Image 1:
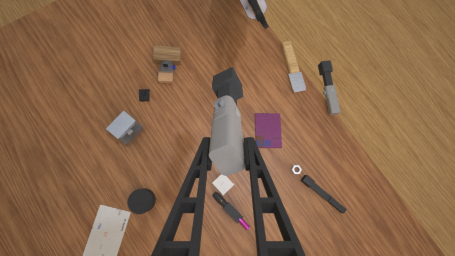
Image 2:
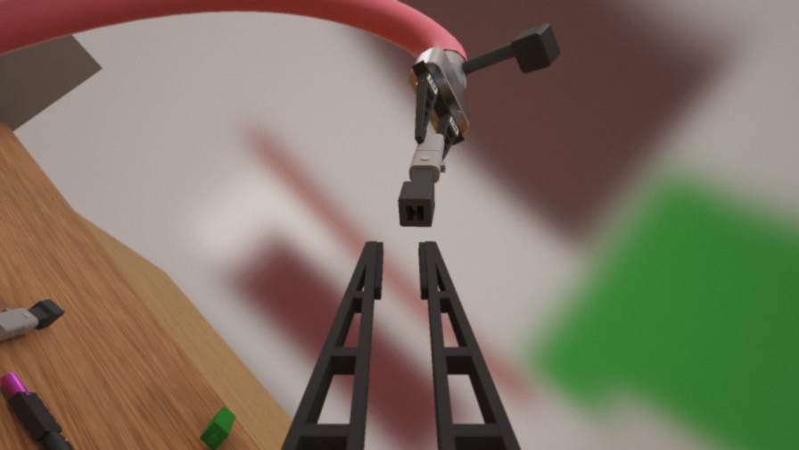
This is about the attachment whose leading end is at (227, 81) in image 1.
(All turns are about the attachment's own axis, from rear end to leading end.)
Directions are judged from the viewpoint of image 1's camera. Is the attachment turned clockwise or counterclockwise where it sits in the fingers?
counterclockwise
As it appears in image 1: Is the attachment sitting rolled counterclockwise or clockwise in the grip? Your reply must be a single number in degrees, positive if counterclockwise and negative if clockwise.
26
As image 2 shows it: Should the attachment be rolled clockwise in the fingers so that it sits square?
no
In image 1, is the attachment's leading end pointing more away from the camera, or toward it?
away
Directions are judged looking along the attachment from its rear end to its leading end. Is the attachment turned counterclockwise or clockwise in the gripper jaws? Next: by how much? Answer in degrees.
26 deg counterclockwise
